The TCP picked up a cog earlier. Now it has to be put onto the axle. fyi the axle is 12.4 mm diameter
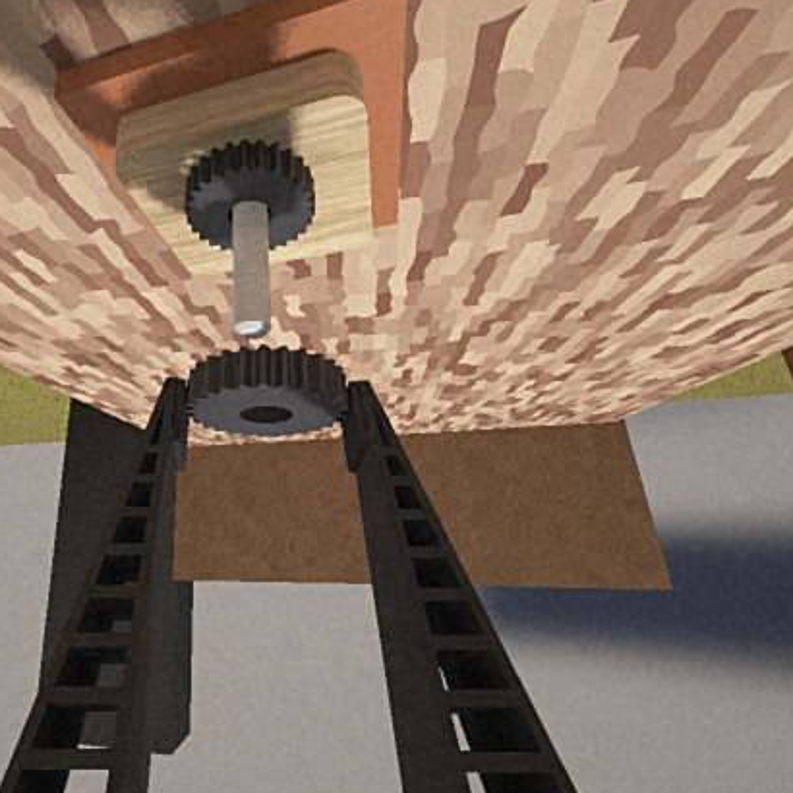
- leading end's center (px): (266, 380)
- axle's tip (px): (252, 334)
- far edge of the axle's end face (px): (252, 339)
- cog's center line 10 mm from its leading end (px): (266, 412)
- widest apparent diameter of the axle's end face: 27 px
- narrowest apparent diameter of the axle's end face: 11 px
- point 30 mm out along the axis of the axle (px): (254, 424)
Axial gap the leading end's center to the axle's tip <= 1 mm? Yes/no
no
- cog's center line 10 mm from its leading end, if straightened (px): (267, 413)
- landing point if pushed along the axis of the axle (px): (264, 325)
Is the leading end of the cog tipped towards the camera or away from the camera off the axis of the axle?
away
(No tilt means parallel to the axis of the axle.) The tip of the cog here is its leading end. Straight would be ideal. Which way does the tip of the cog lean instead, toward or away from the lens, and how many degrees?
Away from the lens, 5°
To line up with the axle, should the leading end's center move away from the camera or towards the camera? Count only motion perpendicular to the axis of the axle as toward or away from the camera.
away
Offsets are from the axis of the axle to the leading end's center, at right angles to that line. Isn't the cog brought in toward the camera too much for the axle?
Yes
